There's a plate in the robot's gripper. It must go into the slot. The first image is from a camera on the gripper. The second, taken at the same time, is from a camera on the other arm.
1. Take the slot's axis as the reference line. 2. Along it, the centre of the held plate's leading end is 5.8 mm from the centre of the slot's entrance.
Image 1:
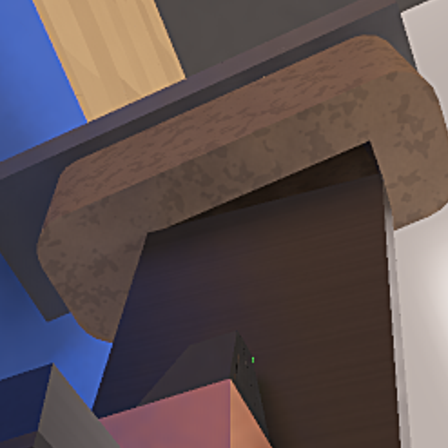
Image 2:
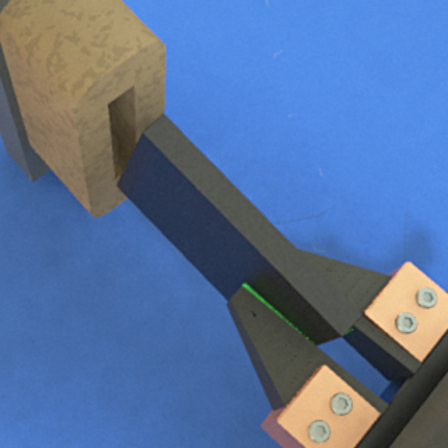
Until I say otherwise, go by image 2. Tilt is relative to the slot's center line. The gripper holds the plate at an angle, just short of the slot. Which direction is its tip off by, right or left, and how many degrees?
Left, 2 degrees
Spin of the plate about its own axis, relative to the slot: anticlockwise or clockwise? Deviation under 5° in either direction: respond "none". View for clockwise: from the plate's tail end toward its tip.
none
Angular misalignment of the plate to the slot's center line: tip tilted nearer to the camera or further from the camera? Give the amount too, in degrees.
Nearer, 13°
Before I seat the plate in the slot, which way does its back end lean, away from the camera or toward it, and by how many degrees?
Away from the camera, by 13 degrees.
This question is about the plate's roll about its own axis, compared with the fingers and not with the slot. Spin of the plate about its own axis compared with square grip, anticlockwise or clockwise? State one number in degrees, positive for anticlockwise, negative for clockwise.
-3
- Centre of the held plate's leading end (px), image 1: (267, 220)
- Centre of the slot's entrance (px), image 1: (264, 209)
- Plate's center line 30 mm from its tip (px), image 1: (252, 337)
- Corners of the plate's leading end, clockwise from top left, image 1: (147, 232), (381, 172), (391, 209), (163, 265)
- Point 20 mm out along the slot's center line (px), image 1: (276, 259)
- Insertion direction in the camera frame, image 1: [-0.11, -0.54, 0.83]
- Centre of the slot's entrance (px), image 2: (124, 135)
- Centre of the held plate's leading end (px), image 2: (137, 152)
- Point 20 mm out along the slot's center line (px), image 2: (176, 192)
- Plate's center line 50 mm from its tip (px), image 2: (281, 300)
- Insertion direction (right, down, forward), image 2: [-0.63, -0.71, 0.31]
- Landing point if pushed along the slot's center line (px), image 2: (123, 136)
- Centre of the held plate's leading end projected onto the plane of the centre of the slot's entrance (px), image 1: (264, 207)
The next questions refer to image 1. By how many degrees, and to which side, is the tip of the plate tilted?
11° to the right
